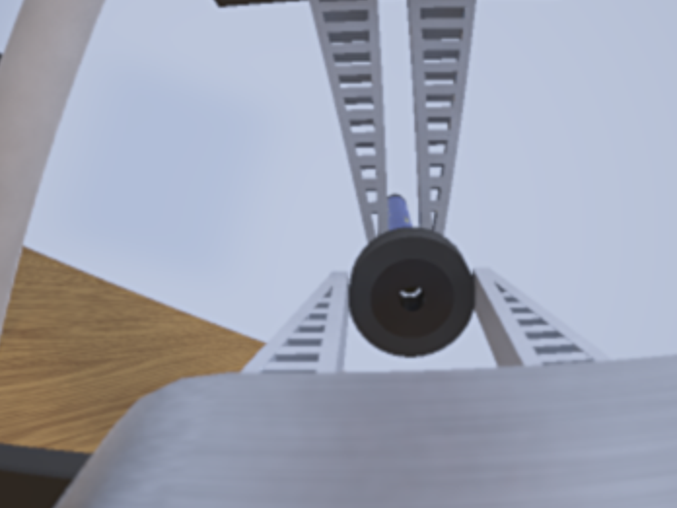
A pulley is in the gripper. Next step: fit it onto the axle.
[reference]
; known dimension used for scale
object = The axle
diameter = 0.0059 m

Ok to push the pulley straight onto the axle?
Yes. It's lined up and straight, so push it straight on.
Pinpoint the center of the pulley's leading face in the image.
[409, 284]
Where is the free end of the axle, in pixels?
[410, 284]
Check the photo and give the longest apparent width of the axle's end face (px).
21 px
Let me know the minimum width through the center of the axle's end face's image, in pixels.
20 px
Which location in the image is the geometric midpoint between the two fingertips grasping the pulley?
[410, 288]
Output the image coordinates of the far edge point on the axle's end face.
[411, 294]
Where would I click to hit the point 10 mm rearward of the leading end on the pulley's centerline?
[412, 297]
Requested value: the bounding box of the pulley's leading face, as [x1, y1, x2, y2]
[349, 226, 469, 340]
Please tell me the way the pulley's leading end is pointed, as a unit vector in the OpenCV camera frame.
[0.10, -0.23, 0.97]
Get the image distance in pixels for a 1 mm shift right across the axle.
3.7
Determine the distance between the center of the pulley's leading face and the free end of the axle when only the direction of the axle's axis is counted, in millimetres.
0.2 mm
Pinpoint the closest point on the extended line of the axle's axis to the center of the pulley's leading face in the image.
[410, 284]
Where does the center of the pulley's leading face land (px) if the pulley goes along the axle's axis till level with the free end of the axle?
[409, 284]
